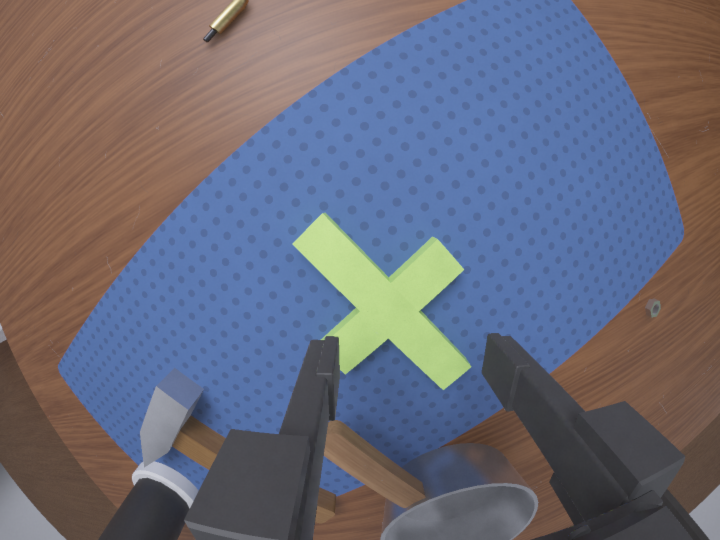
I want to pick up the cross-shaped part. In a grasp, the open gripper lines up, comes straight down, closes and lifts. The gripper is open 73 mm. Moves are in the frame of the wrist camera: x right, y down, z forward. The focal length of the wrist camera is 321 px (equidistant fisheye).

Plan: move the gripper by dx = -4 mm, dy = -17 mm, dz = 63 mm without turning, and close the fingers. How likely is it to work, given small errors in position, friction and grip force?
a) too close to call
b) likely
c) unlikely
a
